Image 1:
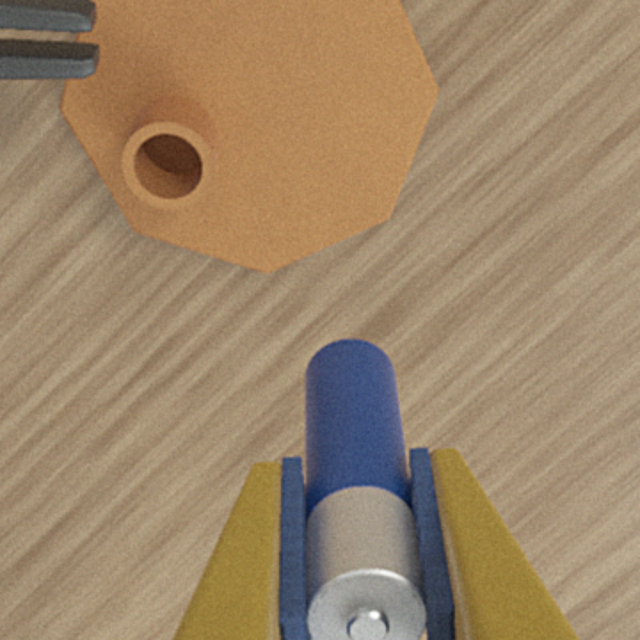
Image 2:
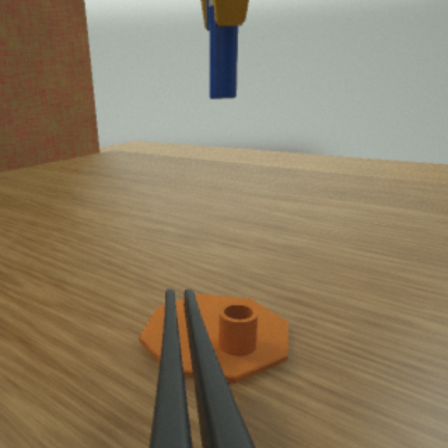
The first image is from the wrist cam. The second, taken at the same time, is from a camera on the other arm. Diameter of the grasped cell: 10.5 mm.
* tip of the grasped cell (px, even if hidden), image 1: (349, 377)
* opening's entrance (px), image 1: (168, 166)
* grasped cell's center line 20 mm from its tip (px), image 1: (356, 470)
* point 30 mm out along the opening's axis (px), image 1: (150, 234)
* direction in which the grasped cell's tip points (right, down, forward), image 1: [-0.09, -0.51, 0.86]
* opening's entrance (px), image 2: (238, 312)
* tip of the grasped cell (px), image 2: (222, 98)
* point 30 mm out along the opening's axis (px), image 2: (240, 241)
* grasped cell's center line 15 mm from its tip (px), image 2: (223, 55)
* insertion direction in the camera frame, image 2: [0.04, 0.92, 0.39]
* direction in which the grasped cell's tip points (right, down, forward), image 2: [0.04, 0.92, 0.39]
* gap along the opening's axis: 78.8 mm
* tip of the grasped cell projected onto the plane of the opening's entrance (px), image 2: (220, 281)
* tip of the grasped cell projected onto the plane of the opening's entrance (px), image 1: (334, 156)
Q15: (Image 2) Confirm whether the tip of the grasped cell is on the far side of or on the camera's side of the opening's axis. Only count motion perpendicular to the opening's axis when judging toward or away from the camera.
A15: far side
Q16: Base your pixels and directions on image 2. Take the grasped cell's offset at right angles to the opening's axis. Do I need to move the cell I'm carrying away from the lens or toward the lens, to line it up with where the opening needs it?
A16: I need to move it toward the lens.
